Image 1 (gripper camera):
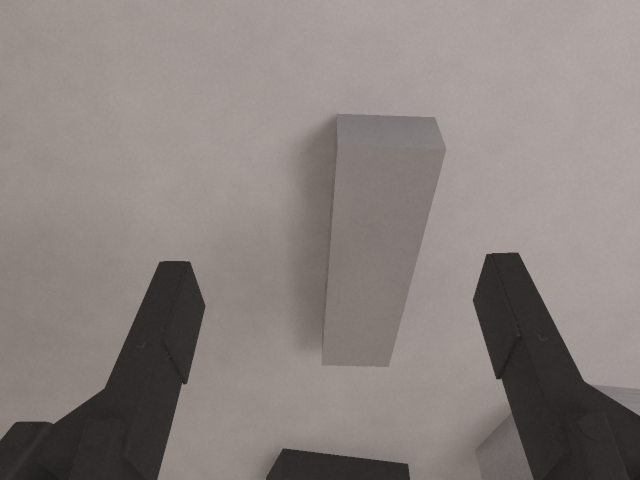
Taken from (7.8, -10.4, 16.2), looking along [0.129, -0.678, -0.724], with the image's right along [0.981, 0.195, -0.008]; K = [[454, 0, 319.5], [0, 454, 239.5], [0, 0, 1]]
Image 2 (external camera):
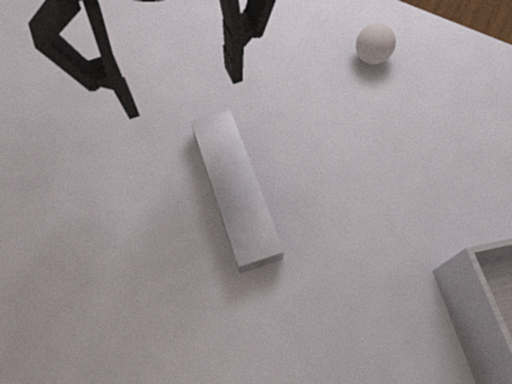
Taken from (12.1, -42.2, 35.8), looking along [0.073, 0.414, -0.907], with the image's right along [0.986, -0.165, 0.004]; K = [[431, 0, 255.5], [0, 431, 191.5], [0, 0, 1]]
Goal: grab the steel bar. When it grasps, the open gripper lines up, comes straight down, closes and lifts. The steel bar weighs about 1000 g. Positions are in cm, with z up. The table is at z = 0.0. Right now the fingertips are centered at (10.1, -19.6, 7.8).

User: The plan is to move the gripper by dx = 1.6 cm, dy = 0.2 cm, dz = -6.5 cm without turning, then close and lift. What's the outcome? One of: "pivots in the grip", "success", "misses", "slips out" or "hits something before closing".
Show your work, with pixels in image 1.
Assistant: Open fingertips: (275, 159) and (479, 152)
Their height above the table: 1.3 cm
Way in: clear.
The fingers overlap it by 0.9 cm from their tips.
Width at the pads: 3.9 cm
Once gripped, the pads press on it head-on.
Weight: about 1000 g
Center of mass: (367, 264), 6.4 cm horizontally from the middle of where it's gripped
That's more twist than the pads can resist.
Answer: pivots in the grip

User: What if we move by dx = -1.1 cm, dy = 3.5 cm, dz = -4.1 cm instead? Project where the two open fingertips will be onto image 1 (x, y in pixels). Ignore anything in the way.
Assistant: (189, 94) and (460, 83)
